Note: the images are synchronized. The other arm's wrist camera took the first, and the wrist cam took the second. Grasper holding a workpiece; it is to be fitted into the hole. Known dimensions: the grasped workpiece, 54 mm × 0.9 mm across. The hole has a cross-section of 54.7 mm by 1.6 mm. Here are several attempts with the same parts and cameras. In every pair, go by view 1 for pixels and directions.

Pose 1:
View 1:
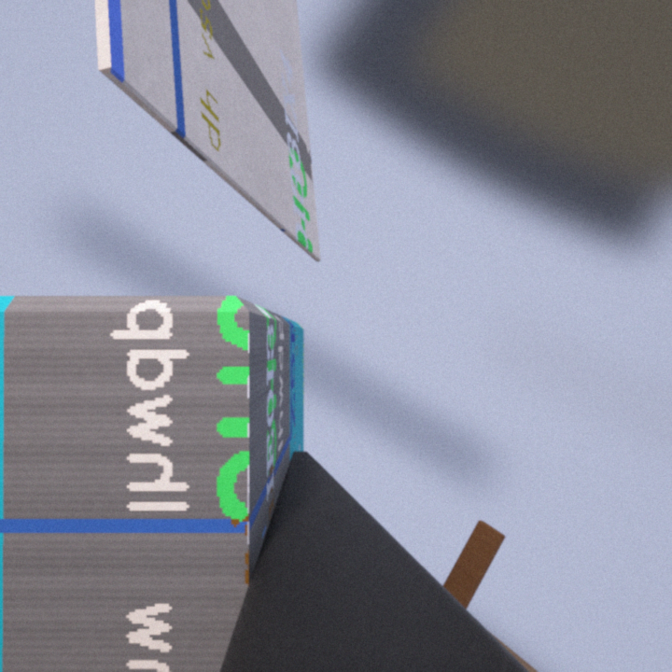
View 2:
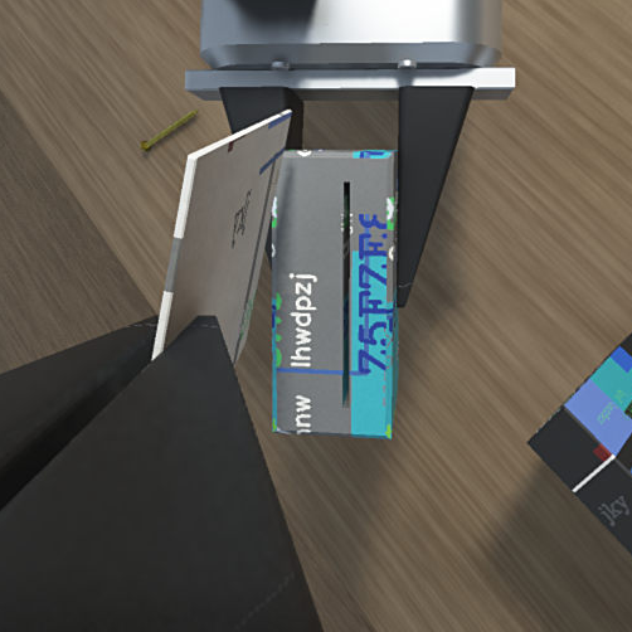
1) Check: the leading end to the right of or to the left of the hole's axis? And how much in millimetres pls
11.9 mm right
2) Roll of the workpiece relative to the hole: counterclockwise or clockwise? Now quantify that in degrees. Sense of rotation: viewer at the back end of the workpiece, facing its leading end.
12° clockwise
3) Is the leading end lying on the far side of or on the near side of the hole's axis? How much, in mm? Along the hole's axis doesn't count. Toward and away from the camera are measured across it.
21.0 mm to the near side
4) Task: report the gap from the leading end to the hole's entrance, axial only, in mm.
11.2

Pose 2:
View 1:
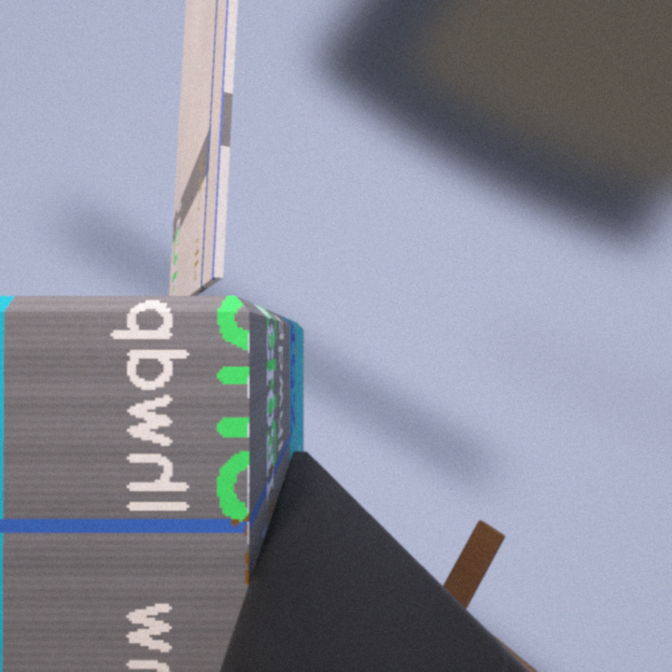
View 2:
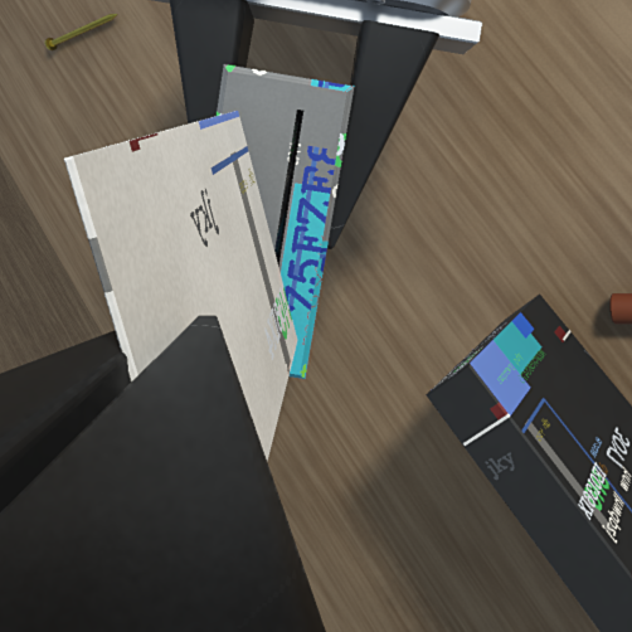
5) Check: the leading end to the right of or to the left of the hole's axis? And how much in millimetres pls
3.0 mm right
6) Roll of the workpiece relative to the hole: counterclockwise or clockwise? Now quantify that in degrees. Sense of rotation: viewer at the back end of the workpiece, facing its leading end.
23° counterclockwise
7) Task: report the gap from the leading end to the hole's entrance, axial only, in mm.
2.0
